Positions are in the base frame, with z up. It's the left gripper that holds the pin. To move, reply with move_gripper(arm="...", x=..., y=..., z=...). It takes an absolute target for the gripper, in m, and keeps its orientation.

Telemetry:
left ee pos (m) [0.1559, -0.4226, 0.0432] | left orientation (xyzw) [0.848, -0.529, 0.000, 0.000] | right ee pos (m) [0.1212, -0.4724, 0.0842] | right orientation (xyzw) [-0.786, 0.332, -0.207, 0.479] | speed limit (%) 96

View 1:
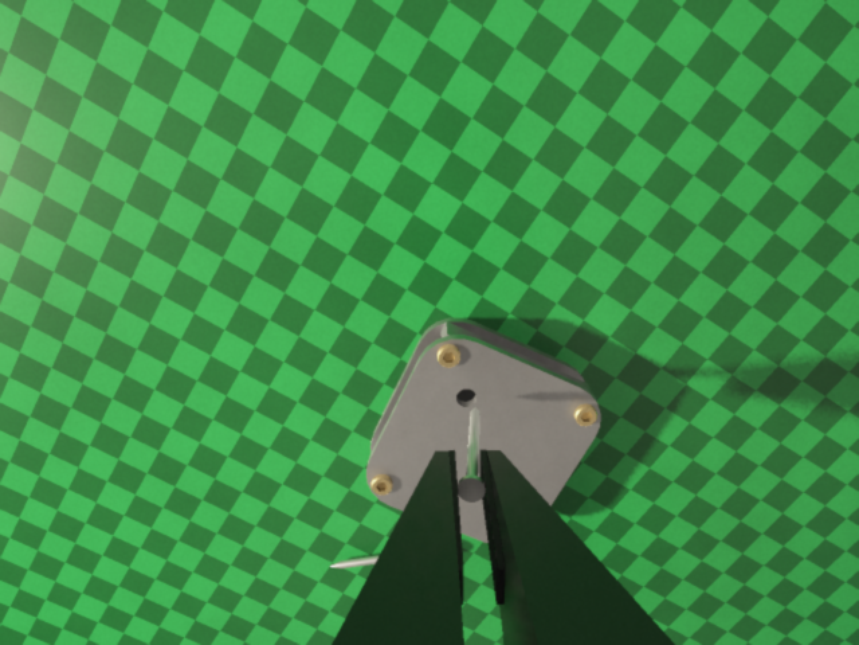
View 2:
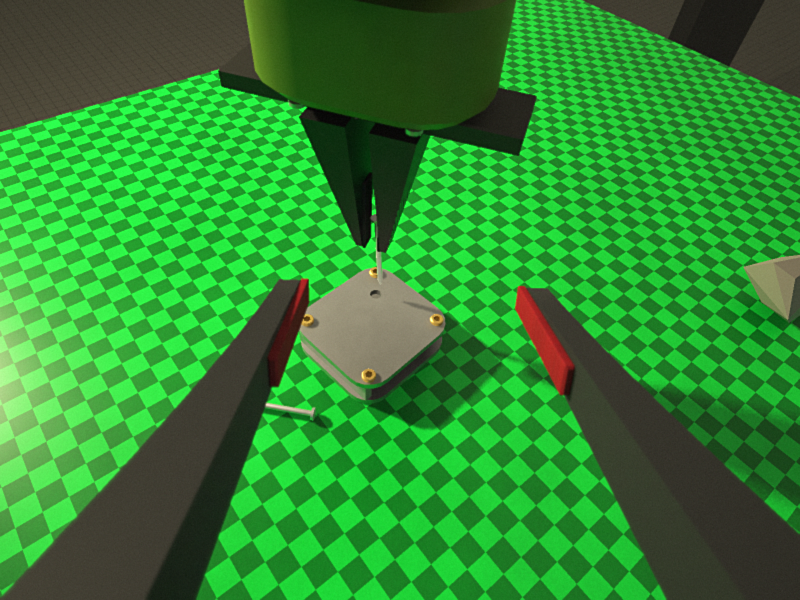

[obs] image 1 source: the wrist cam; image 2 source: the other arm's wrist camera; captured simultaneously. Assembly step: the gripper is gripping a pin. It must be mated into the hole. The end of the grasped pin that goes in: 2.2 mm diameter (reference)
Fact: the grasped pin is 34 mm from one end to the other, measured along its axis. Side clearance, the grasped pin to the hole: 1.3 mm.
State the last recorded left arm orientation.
[0.848, -0.529, 0.000, 0.000]
